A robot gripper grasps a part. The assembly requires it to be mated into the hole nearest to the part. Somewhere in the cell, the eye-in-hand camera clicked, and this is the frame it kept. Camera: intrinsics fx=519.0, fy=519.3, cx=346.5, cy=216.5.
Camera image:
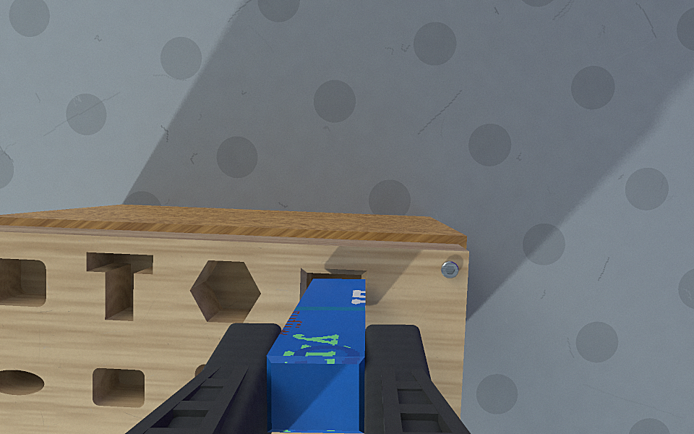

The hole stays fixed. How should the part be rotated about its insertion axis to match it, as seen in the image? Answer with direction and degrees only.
clockwise 2.2 degrees
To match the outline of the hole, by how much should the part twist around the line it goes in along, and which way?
Clockwise, 2.2°.
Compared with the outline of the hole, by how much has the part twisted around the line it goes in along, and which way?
Anticlockwise, 2.2°.
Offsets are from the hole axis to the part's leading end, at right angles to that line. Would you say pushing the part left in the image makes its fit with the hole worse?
No
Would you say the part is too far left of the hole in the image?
No
